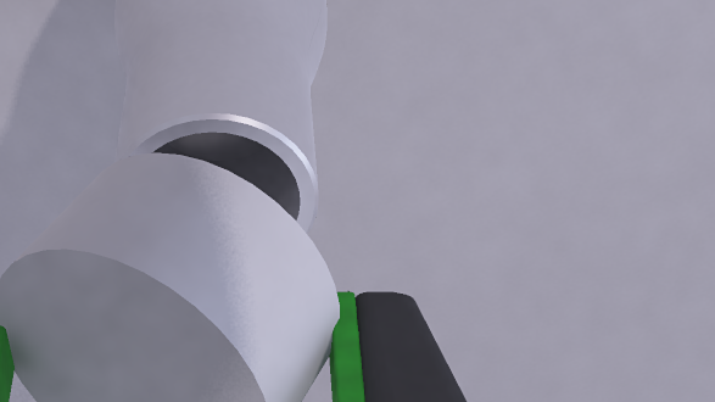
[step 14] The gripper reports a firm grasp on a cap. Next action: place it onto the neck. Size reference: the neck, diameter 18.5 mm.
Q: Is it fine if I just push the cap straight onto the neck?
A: Not yet. Tilt the cap's rear end 27 deg to the right and 3 deg nearer to the camera, pivoting on its leading end. Move the cap 4 mm further from the camera. Then slide it straight on.
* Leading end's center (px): (207, 274)
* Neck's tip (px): (214, 203)
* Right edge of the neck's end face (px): (318, 207)
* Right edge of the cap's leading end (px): (340, 327)
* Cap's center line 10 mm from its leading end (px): (140, 360)
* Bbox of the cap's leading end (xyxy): [83, 151, 340, 383]
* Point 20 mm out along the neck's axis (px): (208, 367)
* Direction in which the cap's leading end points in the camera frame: [0.45, -0.60, 0.66]
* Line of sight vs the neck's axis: 38 deg
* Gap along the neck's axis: 14 mm
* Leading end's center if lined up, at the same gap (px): (210, 309)
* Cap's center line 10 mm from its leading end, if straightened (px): (203, 368)
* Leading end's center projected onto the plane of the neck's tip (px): (211, 169)
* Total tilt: 27 deg
